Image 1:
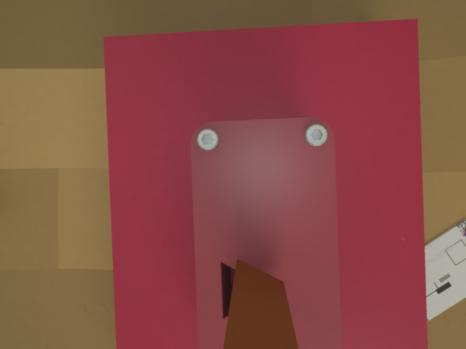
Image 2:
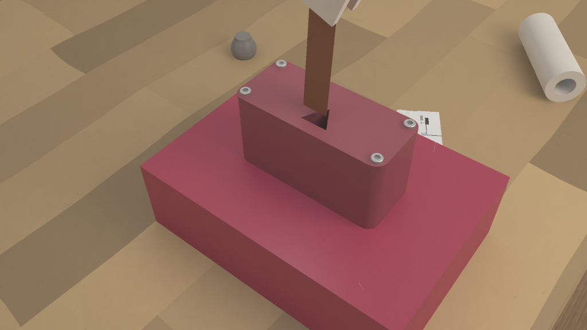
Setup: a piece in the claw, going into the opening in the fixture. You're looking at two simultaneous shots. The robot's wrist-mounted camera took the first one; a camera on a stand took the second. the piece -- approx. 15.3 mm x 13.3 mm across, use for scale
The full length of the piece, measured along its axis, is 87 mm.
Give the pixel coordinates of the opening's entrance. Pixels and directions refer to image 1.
(238, 290)
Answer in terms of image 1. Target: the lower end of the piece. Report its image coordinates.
(253, 282)
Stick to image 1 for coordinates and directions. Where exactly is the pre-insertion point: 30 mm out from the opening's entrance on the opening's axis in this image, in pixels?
(231, 326)
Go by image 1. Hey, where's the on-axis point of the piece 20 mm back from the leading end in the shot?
(253, 307)
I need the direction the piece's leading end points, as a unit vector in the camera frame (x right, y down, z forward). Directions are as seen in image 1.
[0.05, -0.06, 1.00]
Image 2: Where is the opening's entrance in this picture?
(318, 118)
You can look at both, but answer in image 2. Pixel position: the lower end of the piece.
(319, 107)
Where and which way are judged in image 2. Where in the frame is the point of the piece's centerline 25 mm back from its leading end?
(322, 70)
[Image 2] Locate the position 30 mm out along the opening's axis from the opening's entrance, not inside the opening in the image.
(319, 73)
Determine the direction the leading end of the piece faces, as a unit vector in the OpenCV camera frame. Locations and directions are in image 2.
[-0.03, 0.68, 0.73]
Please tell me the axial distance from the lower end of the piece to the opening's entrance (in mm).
3.3
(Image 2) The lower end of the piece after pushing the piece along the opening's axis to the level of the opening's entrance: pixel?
(319, 111)
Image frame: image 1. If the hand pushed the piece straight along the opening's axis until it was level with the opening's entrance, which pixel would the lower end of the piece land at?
(253, 279)
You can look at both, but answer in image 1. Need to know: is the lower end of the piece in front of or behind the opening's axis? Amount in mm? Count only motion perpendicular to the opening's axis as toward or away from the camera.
3.8 mm in front
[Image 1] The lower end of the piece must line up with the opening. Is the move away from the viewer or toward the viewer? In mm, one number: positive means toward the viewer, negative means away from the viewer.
-3.8
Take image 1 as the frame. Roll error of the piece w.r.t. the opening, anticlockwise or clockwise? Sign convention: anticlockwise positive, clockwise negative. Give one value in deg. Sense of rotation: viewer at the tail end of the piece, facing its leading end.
2
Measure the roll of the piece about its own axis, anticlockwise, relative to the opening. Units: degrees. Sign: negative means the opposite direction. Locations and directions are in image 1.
2
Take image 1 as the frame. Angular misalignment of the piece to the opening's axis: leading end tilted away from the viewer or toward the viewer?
toward
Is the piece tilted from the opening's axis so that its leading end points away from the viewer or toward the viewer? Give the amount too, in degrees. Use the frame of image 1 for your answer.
2° toward
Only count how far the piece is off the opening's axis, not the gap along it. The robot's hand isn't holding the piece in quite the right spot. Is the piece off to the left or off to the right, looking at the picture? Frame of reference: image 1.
It's off to the right.
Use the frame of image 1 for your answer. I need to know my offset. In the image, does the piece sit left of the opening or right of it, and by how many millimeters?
Right of it, 4.2 mm
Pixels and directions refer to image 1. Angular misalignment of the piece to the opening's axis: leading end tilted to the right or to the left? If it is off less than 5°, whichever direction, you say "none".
none
